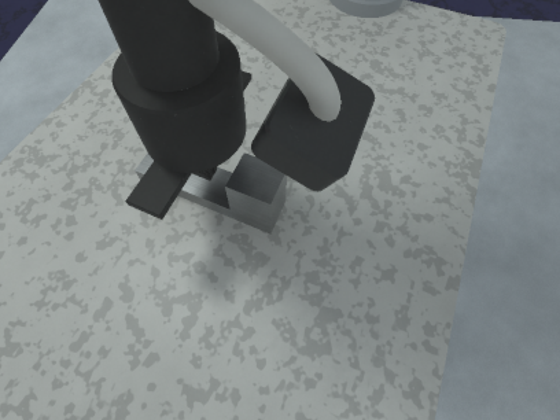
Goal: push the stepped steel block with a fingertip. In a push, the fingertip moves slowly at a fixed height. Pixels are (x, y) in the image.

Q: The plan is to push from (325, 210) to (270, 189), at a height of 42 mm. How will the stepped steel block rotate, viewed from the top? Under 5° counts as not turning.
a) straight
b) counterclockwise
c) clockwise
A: a
